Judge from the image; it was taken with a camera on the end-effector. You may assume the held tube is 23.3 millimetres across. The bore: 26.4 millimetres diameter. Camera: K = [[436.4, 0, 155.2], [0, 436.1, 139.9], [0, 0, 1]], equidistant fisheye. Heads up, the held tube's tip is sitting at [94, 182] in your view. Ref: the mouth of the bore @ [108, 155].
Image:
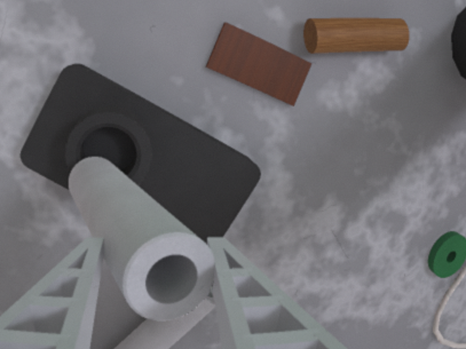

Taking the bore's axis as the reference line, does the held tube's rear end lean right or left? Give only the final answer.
right

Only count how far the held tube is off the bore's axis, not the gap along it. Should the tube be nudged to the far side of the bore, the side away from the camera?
No

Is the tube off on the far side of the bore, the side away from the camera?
Yes

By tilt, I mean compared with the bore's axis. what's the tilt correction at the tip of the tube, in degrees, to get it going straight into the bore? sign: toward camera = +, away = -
+8°

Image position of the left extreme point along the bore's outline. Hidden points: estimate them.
[80, 149]

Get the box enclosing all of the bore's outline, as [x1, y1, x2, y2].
[79, 127, 136, 182]

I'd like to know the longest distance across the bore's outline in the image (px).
57 px

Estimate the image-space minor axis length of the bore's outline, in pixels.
55 px

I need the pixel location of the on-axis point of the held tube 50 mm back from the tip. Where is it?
[120, 215]

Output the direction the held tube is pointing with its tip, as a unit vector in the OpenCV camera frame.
[-0.31, -0.14, 0.94]

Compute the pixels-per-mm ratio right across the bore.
2.2

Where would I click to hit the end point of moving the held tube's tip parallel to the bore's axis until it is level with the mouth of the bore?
[95, 176]
